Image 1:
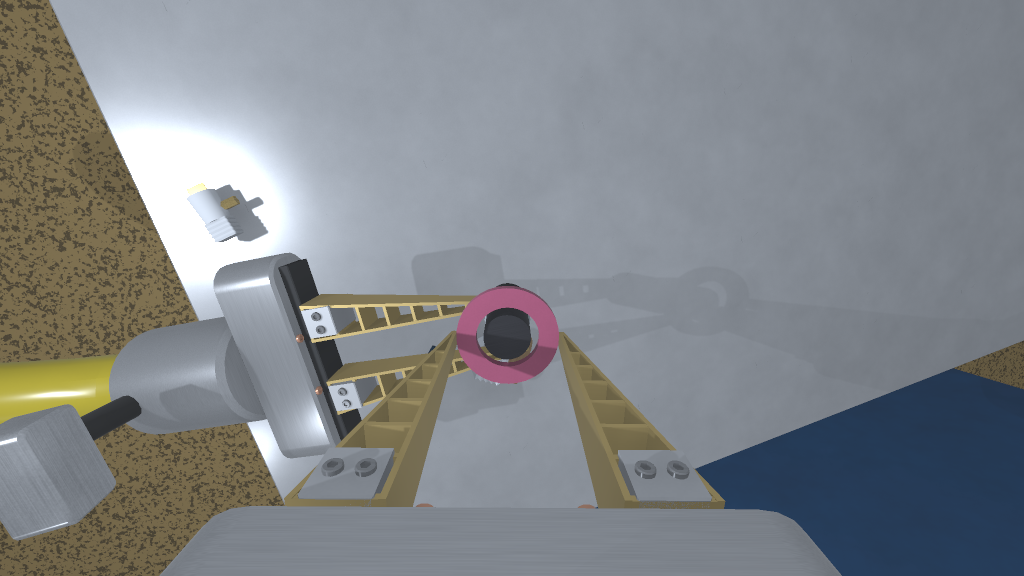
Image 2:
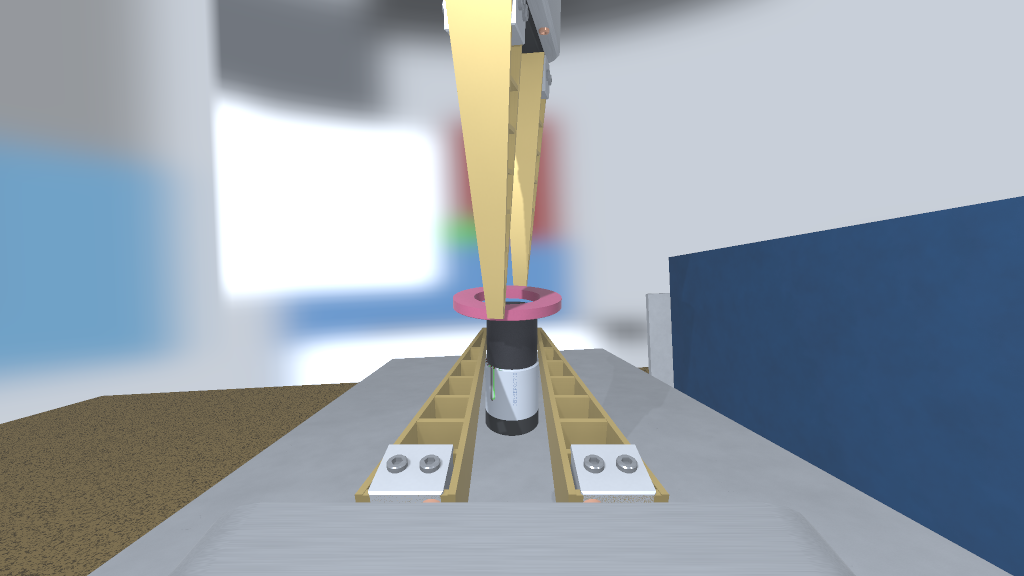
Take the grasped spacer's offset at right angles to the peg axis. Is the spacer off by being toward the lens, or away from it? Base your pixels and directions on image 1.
Toward the lens, 2 mm.
